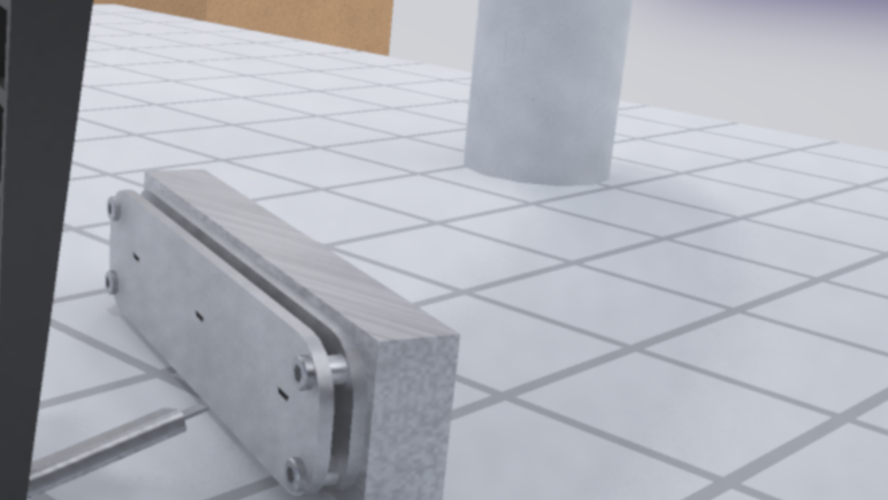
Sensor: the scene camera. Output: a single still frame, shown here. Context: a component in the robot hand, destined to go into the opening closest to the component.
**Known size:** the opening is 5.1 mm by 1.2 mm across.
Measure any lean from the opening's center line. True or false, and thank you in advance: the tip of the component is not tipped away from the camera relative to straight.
False
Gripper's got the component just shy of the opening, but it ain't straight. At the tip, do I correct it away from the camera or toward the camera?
Toward
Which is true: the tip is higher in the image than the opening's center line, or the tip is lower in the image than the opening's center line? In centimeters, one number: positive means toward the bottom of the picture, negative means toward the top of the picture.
0.08
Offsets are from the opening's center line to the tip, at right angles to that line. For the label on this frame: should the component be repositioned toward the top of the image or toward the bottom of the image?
Top
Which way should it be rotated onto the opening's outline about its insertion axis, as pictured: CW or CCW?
CW
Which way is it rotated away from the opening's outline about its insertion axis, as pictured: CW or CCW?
CCW
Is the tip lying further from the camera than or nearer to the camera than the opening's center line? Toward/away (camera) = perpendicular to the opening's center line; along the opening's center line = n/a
Further
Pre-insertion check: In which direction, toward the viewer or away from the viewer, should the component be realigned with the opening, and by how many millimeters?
Toward the viewer, 4.3 mm
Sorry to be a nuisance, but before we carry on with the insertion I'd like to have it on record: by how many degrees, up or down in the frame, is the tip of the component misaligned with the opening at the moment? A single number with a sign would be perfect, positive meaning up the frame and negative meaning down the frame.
+14.5°
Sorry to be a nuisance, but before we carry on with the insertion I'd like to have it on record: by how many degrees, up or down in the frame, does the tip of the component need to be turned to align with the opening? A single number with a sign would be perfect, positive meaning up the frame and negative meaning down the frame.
-14.5°
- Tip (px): (203, 407)
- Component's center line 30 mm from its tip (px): (51, 471)
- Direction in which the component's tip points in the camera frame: [0.75, -0.27, 0.60]
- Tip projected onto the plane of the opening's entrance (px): (274, 399)
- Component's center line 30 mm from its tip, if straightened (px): (30, 425)
